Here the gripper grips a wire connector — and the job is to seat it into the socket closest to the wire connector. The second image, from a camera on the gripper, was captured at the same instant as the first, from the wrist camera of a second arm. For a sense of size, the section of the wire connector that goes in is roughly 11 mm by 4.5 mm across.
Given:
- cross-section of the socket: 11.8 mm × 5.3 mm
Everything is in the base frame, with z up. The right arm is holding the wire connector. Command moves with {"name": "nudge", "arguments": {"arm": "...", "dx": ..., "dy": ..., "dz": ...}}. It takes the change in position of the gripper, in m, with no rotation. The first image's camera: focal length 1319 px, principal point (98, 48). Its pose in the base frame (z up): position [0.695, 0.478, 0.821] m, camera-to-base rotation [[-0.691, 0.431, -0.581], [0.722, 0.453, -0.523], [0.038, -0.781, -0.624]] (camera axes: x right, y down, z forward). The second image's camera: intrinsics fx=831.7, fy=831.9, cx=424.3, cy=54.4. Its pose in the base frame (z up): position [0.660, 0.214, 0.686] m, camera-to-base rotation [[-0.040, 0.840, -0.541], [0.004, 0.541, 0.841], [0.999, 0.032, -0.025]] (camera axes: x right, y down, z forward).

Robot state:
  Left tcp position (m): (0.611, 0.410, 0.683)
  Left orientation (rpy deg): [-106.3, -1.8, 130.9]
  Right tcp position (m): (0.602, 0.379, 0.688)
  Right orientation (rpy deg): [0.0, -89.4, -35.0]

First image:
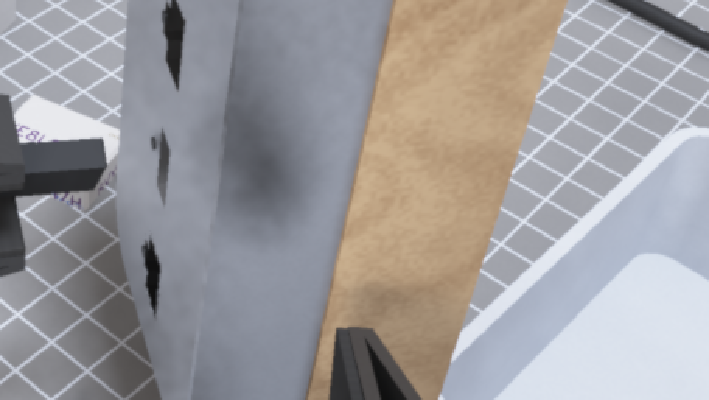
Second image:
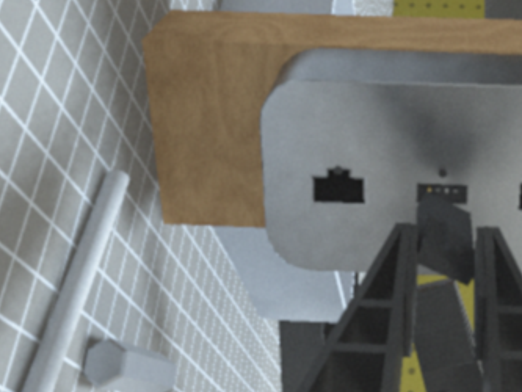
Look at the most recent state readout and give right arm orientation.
[0.0, -89.4, -35.0]

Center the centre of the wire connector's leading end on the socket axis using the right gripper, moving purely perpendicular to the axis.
{"name": "nudge", "arguments": {"arm": "right", "dx": 0.001, "dy": 0.001, "dz": 0.000}}
